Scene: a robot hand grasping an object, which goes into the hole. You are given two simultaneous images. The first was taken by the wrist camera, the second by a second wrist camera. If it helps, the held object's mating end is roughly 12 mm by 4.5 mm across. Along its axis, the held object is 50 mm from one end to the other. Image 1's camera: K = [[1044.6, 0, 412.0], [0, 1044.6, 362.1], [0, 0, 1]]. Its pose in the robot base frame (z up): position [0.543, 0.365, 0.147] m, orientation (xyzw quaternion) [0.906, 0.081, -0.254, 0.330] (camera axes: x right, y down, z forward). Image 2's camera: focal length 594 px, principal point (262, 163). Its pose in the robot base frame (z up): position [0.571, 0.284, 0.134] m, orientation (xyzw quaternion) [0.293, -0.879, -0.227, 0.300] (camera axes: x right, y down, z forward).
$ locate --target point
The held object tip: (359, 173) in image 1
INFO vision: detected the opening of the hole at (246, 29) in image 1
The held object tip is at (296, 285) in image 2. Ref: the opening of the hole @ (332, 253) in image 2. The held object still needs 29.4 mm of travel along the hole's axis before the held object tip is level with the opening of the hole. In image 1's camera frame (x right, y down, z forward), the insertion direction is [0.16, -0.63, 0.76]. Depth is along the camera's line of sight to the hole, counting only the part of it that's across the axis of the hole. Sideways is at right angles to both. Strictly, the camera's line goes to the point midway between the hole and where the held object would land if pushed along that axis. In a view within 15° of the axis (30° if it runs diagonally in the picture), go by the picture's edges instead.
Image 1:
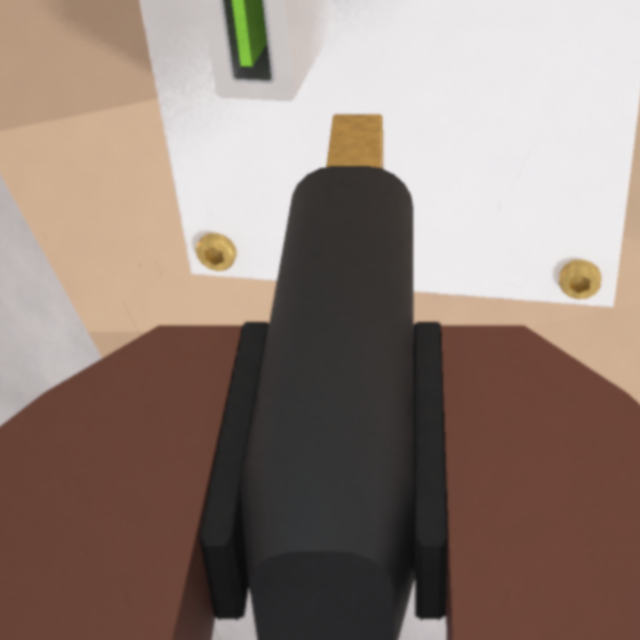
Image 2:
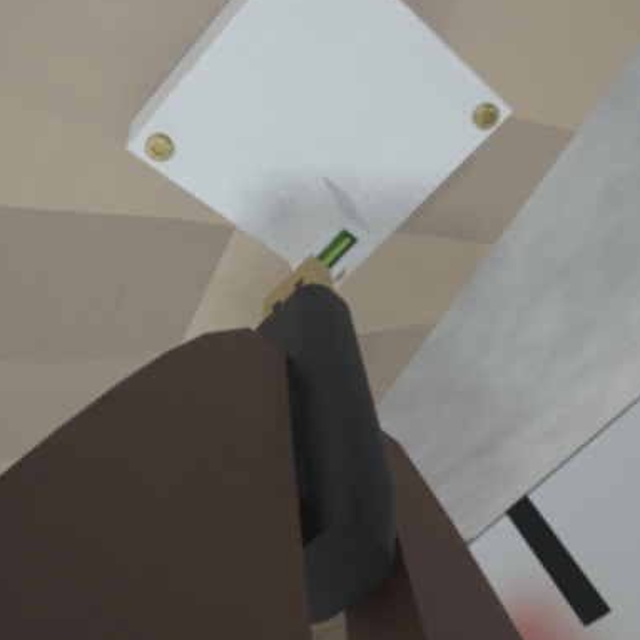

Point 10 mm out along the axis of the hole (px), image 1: (220, 66)
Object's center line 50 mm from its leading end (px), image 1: (324, 620)
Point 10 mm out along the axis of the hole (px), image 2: (343, 279)
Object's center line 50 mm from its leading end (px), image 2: (327, 575)
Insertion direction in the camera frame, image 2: [-0.13, -0.39, 0.91]
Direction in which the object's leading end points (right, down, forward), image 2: [0.00, -0.31, 0.95]
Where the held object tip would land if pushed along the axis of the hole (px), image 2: (270, 204)
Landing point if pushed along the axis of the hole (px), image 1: (411, 44)

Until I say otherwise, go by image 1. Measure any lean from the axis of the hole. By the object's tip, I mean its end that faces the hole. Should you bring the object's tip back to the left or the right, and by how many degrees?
The right, 8°

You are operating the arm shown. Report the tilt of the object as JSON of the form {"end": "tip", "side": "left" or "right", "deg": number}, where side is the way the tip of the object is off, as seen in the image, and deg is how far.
{"end": "tip", "side": "left", "deg": 8}

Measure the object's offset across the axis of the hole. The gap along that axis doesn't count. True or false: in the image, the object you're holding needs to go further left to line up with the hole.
True

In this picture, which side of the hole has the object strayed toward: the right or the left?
It has strayed toward the right.

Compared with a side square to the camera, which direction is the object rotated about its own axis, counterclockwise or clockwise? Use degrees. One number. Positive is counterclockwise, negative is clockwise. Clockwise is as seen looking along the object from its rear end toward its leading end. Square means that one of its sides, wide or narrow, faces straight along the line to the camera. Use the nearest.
6

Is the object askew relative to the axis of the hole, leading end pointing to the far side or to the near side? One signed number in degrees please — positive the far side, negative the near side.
5

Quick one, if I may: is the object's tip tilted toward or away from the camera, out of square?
Away

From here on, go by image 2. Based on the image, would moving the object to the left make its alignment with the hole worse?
Yes

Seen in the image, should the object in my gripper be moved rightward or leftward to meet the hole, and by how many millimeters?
Rightward, 9 mm

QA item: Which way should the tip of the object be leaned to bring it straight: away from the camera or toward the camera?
The tip should be leaned 8° toward the camera.

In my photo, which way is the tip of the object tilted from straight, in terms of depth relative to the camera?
Away from the camera
